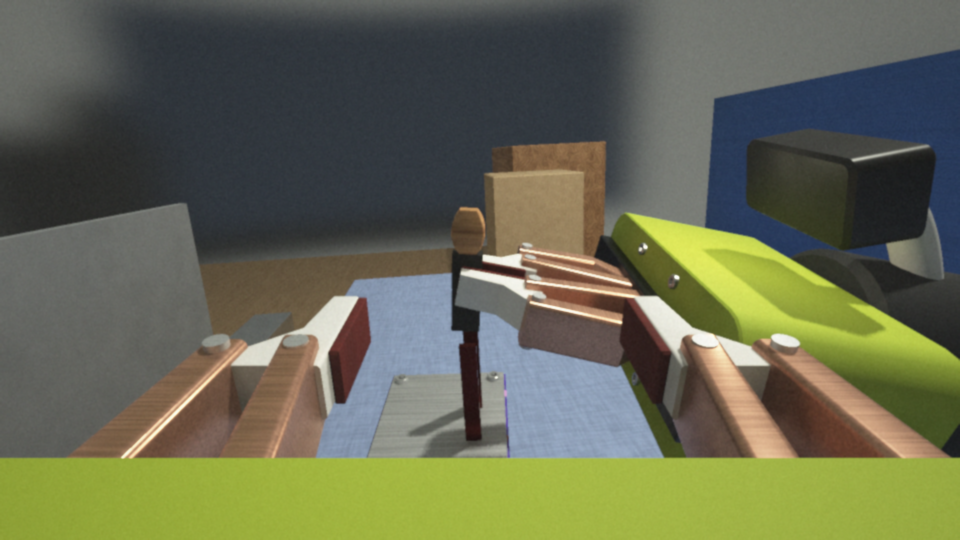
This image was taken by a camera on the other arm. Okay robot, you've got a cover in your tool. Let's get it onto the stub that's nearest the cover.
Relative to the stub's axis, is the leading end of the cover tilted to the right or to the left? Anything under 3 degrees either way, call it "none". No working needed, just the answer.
Left
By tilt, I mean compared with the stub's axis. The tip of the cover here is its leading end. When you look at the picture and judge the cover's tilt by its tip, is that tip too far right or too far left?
The tip is too far left.
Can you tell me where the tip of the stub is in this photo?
(467, 345)
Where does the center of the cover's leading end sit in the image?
(465, 327)
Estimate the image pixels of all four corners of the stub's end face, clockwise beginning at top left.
(459, 343), (476, 342), (475, 346), (458, 347)
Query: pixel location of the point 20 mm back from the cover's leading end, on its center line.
(466, 281)
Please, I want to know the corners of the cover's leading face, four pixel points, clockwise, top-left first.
(452, 322), (479, 323), (479, 332), (451, 331)
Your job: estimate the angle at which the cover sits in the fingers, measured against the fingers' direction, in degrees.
99
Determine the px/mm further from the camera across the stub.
1.3
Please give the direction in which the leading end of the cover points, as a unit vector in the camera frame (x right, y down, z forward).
[-0.04, 0.93, 0.37]
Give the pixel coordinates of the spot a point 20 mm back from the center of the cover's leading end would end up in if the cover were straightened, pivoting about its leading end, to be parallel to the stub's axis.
(462, 281)
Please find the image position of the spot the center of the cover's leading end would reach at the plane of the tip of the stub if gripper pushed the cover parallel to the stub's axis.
(466, 345)
